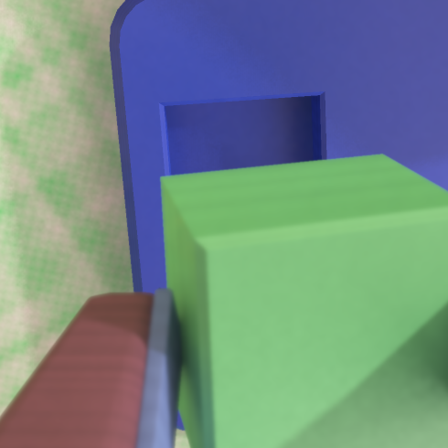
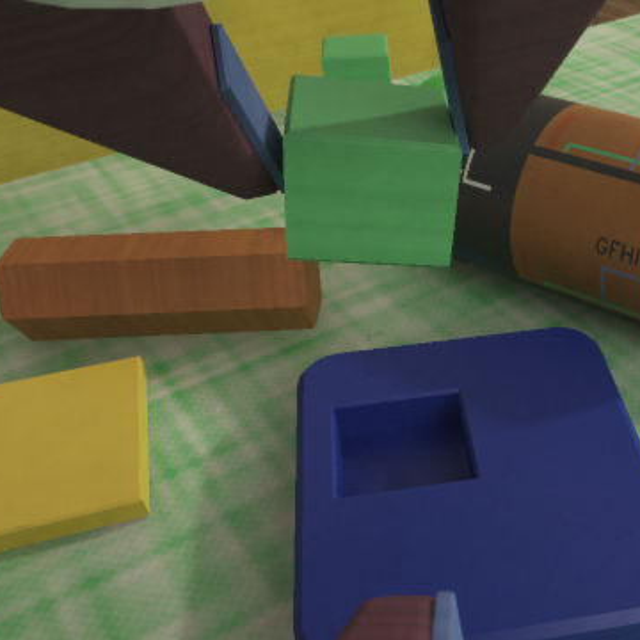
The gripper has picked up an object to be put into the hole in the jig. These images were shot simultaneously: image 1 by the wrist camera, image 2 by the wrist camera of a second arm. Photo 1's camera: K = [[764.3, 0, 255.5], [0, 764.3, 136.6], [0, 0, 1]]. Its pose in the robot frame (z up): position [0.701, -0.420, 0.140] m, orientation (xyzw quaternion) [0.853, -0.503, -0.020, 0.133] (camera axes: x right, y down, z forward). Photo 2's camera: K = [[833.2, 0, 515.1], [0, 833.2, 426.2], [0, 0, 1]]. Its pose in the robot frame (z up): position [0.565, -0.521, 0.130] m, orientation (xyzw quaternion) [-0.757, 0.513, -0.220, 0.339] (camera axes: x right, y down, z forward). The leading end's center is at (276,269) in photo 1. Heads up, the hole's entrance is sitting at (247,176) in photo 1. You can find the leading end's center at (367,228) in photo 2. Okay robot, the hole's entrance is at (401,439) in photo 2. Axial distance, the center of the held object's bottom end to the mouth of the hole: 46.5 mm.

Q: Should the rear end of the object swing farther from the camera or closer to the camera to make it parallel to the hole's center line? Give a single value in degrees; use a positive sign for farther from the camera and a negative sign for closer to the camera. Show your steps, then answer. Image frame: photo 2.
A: If it were straight, the object would be seen about 62° from end-on
It's seen about 63° from end-on
Its rear end leans 63 - 62 = 1° farther from the camera, so its leading end points closer to the camera
=> -1
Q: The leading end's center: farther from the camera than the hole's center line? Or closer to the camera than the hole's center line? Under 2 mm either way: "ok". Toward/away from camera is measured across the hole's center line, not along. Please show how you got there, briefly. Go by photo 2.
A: Photo 2: leading end at (367,228), hole at (401,439)
Photo 1: leading end at (276,269), hole at (247,176)
Let g be the gap along the axis, d the offset away from photo 2's camera, and s the offset to the right in photo 2
s ≈ -0.5 mm
In photo 2 it looks 36.5 mm out along the axis: 0.74 g + 0.68 d = 36.5
In photo 1 it looks 11.3 mm out along the axis: 0.31 g - 0.93 d + 0.19 s = 11.3
Solving: g = 46.4 mm, d = 3.2 mm
=> farther
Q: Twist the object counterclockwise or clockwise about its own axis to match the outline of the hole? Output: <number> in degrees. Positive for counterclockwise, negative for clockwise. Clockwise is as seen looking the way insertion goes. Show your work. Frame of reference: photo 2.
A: Across its leading end, its midline runs from (295,224) to (437,233)
Matched to the hole, that would run from (295,225) to (436,232)
So it's rolled about 1° clockwise
=> +1
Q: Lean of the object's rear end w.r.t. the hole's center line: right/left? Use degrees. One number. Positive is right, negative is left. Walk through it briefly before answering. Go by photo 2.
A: Leading end at (367,228)
20 mm back along its center line: (372,112)
If it were straight, that would be at (350,112)
The difference has a component of 21.9 px right
At about 6.49 px/mm, that's 21.9 / 6.49 = 3.4 mm
Its rear end leans asin(3.4 / 20) = 10° that way, so its leading end points left
=> +10
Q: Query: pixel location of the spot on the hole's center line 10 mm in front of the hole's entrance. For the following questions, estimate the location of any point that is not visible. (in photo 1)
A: (252,194)
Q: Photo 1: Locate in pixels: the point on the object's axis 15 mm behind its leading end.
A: (320,329)
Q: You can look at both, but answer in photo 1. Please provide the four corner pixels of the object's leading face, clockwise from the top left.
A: (167,181), (372,160), (371,347), (179,379)
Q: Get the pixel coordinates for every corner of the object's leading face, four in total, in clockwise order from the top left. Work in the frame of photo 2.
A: (297,192), (431,202), (443,267), (292,260)
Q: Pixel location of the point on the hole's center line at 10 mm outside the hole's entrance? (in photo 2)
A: (395,402)
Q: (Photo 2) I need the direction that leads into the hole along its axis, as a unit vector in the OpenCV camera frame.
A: [0.01, 0.74, 0.67]
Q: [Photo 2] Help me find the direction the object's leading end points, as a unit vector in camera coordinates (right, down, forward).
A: [-0.15, 0.76, 0.63]
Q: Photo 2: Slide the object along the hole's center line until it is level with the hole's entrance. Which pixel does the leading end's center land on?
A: (397,429)
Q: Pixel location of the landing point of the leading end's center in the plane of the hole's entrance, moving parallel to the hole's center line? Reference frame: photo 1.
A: (242,159)
